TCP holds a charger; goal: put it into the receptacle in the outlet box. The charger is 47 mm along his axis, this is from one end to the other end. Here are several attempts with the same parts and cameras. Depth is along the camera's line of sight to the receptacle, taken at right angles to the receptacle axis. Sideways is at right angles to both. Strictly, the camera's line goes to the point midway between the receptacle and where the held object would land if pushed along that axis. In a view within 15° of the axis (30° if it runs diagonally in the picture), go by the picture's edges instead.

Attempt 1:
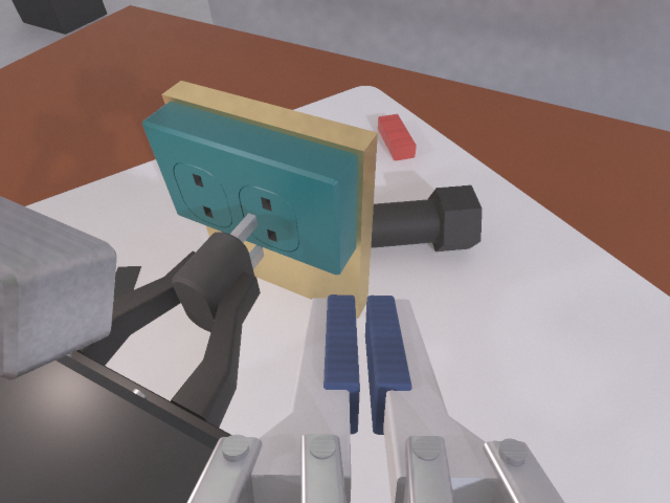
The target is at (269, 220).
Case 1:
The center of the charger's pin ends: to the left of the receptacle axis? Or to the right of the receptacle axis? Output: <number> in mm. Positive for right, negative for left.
0.0
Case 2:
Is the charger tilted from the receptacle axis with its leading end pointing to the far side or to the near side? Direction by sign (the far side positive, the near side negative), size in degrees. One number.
0
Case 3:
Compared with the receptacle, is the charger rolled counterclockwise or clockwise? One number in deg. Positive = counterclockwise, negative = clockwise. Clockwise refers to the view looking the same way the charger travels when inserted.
0
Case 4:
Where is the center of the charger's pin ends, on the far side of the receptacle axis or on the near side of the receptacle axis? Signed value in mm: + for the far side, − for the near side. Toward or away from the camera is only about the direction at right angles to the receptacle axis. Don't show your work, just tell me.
0.0
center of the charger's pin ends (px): (257, 234)
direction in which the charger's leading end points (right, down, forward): [0.45, -0.68, 0.58]
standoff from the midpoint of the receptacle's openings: 10.8 mm

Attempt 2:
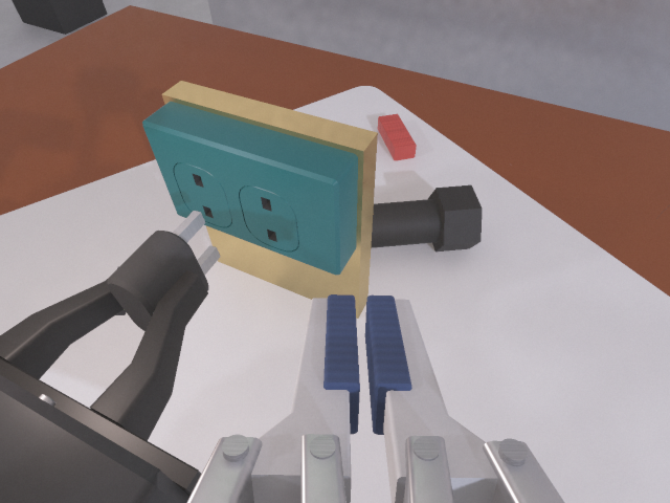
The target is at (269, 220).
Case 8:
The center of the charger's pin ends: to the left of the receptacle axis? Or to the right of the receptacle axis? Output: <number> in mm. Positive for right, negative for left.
-17.3
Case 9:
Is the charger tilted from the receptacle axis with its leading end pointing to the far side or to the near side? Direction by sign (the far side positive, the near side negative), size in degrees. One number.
0
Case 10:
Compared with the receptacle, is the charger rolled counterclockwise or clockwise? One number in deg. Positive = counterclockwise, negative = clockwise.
6
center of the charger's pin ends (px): (208, 233)
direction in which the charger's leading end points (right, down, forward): [0.43, -0.68, 0.59]
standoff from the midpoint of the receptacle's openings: 26.3 mm

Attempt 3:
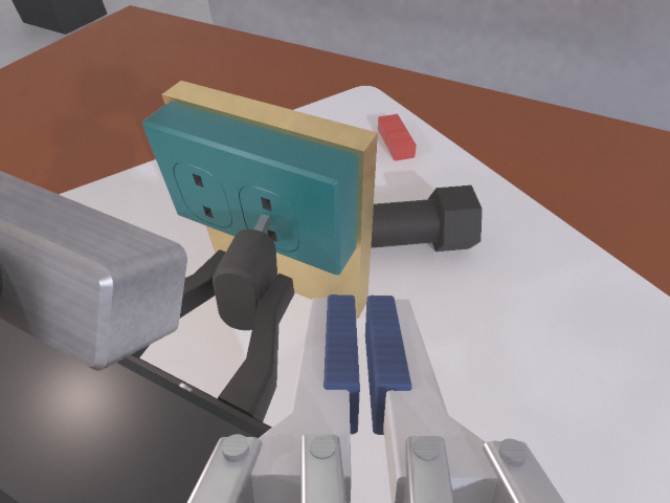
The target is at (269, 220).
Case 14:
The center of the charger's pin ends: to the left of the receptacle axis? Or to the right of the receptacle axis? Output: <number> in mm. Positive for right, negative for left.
4.6
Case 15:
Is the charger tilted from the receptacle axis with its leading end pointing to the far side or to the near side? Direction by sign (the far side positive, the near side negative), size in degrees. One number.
18
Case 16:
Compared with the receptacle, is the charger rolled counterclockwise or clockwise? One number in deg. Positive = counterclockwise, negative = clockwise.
0
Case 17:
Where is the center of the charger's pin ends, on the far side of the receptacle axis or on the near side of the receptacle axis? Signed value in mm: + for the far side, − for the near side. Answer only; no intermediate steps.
8.7
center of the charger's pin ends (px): (267, 237)
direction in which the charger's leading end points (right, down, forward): [0.17, -0.62, 0.76]
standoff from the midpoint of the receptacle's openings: 2.9 mm

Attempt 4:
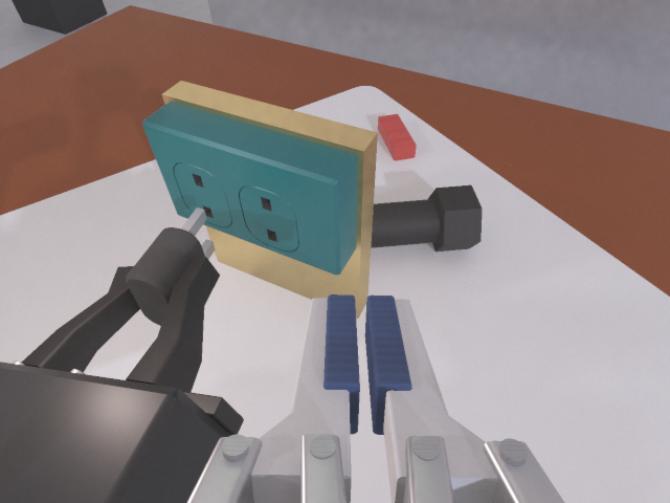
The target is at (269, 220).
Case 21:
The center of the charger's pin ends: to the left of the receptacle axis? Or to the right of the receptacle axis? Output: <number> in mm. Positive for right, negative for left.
-19.9
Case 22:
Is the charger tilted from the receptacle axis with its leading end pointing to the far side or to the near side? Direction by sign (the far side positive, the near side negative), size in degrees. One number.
6
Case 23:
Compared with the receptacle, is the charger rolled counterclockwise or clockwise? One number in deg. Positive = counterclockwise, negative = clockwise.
-2
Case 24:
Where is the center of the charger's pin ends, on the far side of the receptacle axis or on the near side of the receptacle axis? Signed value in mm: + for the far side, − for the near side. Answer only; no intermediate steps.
14.6
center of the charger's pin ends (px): (206, 228)
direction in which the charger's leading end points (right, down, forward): [0.30, -0.72, 0.63]
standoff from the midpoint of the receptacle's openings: 18.1 mm

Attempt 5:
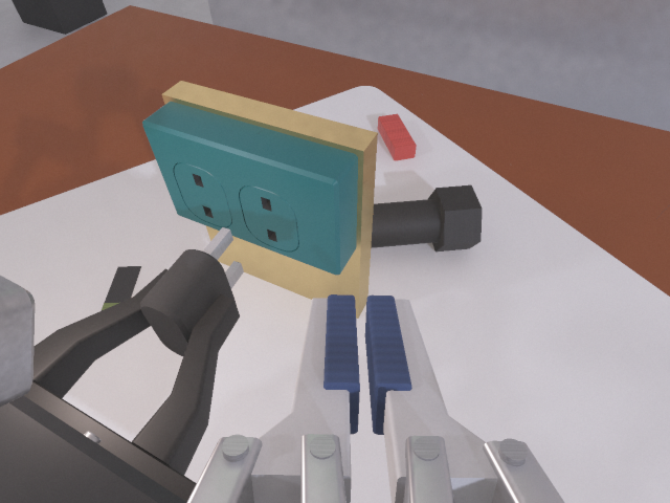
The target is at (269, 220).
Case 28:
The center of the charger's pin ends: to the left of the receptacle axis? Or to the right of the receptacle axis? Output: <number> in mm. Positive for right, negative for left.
-3.7
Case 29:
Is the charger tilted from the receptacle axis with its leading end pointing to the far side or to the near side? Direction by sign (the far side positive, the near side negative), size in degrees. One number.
2
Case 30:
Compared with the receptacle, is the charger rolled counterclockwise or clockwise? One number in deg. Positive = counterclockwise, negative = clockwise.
2
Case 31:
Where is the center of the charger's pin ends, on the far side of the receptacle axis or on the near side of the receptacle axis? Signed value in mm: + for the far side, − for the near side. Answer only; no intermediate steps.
-4.8
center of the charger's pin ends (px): (234, 250)
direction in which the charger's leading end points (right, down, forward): [0.40, -0.69, 0.60]
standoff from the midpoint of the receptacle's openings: 27.6 mm
